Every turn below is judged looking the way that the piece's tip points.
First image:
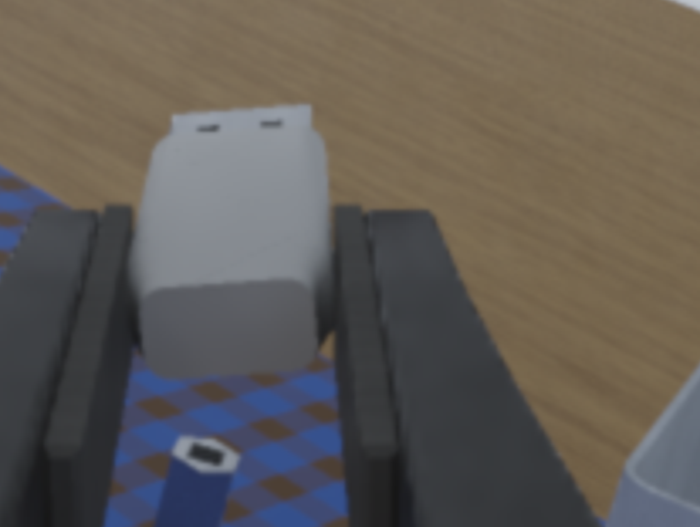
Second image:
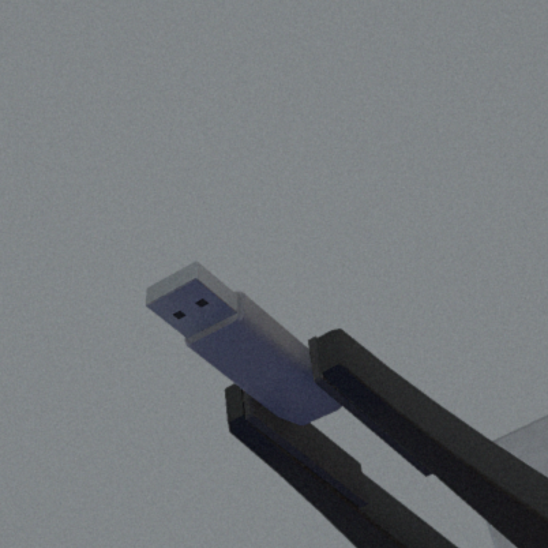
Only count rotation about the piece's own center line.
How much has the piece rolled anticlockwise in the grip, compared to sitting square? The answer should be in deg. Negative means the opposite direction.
5
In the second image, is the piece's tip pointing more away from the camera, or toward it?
toward
